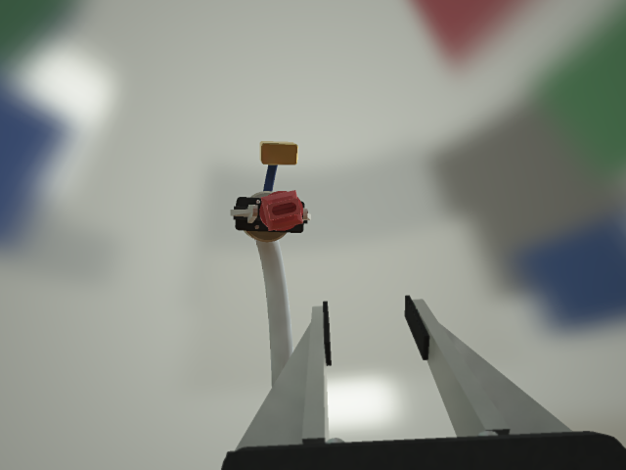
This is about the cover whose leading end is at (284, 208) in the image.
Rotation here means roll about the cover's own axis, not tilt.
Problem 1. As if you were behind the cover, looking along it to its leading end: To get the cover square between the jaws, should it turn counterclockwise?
yes
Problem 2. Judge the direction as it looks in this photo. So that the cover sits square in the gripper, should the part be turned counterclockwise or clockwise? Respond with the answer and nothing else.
clockwise
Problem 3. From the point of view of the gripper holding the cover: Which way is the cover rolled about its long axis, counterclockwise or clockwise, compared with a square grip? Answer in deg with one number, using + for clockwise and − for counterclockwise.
16
